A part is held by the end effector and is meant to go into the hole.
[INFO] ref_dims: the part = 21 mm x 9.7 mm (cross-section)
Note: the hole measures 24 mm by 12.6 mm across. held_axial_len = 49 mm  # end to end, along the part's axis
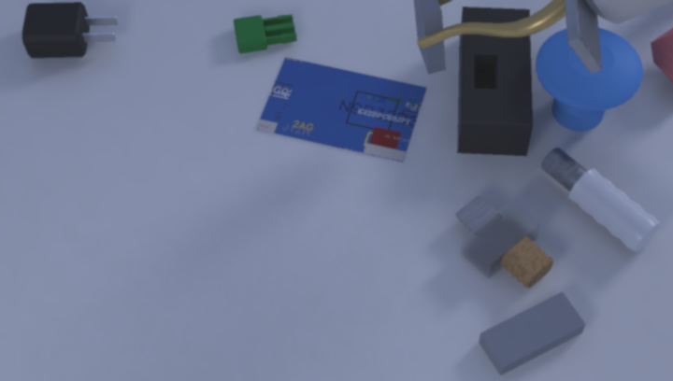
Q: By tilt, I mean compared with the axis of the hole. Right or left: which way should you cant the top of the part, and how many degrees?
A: Right, 5 degrees
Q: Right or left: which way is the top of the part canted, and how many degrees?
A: Left, 5 degrees
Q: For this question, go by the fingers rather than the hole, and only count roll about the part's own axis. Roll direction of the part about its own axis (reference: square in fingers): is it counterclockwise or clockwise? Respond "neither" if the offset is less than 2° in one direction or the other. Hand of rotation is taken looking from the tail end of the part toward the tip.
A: counterclockwise
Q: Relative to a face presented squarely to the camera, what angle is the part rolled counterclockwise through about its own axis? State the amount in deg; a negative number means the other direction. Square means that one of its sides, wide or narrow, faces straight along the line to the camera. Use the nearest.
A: 12
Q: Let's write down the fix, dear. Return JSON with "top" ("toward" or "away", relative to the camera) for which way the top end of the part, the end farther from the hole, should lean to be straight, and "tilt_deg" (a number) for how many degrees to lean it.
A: {"top": "away", "tilt_deg": 3}
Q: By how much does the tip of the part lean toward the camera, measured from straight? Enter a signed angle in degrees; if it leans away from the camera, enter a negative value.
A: -3°
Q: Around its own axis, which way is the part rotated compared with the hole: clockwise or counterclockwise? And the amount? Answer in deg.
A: counterclockwise, 17°
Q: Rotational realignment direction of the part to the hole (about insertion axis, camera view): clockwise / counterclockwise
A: clockwise
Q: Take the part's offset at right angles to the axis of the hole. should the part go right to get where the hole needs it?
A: yes
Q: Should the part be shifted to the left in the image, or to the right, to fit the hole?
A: It should be shifted to the right.
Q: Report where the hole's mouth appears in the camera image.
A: (485, 71)
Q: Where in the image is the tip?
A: (431, 58)
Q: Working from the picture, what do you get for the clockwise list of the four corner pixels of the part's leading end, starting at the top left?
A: (419, 46), (434, 42), (444, 69), (429, 73)
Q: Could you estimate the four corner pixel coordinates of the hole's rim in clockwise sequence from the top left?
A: (474, 54), (497, 55), (497, 89), (474, 88)
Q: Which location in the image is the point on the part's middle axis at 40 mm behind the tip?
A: (427, 10)
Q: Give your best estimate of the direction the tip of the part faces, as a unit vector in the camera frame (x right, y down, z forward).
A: [0.10, 0.48, 0.87]
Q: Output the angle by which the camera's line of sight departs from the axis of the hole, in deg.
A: 40°
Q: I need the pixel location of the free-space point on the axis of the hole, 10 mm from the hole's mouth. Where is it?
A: (487, 59)
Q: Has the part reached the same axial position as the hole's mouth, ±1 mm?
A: no
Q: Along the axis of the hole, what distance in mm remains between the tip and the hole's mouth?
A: 9.8 mm
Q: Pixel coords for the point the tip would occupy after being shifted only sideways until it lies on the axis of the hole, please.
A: (487, 60)
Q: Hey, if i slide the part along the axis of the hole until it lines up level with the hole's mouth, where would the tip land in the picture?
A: (431, 69)
